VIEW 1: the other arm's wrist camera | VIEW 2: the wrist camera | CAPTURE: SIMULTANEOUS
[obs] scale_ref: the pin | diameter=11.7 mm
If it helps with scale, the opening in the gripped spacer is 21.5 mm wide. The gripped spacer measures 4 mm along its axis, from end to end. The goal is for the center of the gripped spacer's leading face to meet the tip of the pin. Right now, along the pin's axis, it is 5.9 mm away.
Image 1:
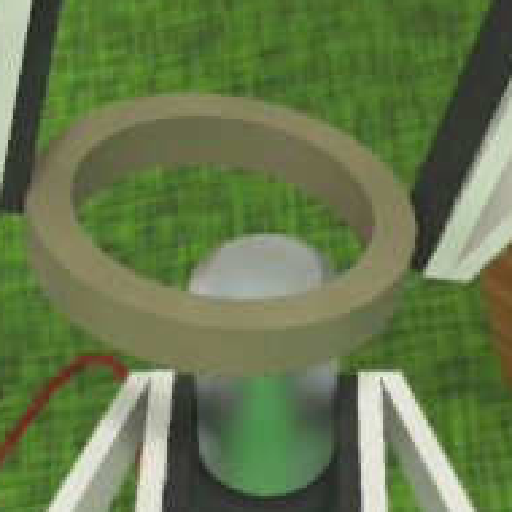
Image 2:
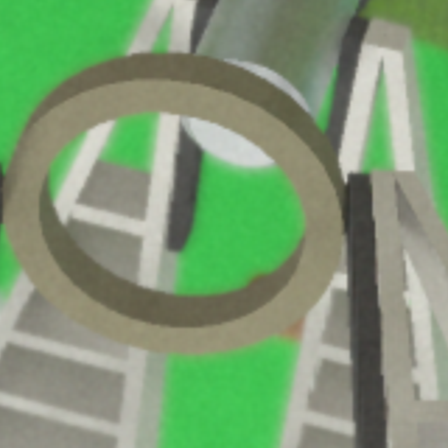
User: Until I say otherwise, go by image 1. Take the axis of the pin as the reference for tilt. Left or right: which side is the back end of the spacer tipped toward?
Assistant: Right
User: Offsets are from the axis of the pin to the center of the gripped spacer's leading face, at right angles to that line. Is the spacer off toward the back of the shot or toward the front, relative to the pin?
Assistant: Toward the front
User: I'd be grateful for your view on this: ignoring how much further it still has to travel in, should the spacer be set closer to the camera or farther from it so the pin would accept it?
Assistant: farther
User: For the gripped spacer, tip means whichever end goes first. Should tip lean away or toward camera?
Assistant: away
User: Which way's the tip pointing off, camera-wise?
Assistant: Toward the camera.
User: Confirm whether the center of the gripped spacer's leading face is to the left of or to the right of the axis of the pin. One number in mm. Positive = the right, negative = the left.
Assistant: -3
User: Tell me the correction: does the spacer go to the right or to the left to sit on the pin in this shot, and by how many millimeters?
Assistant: To the right, 3 millimeters
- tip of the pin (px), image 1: (264, 274)
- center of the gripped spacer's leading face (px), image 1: (218, 250)
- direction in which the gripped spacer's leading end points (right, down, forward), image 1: [-0.16, 0.72, 0.68]
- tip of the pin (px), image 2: (239, 127)
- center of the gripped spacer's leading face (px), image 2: (179, 193)
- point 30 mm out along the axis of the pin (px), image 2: (131, 399)
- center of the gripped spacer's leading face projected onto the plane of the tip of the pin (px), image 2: (199, 146)
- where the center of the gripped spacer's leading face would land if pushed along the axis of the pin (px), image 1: (220, 306)
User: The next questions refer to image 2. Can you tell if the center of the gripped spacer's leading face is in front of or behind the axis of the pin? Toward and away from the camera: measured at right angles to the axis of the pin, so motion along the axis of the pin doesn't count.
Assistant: behind
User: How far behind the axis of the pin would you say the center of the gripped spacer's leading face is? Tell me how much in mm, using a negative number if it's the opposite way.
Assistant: 4
